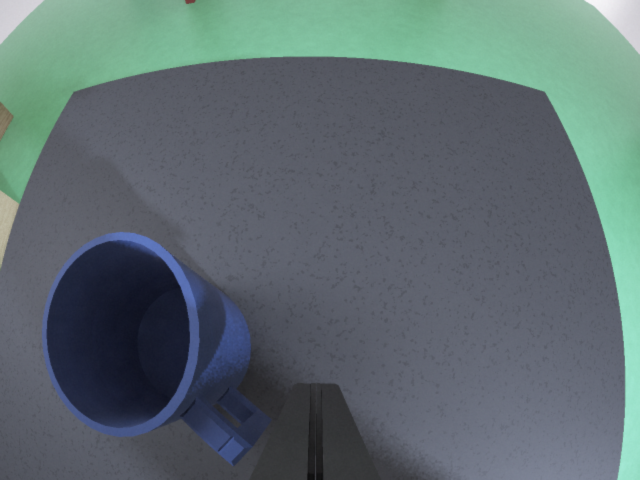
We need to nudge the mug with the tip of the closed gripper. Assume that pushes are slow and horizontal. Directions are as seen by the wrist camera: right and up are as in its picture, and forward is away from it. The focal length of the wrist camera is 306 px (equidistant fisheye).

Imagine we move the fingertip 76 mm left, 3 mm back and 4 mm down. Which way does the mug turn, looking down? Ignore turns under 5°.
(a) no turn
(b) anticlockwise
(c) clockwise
c

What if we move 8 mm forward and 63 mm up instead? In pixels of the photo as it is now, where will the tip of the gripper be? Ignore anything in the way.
(316, 212)

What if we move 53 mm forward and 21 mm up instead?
(317, 301)

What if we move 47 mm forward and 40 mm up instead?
(317, 265)

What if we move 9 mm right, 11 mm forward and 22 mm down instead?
(337, 419)
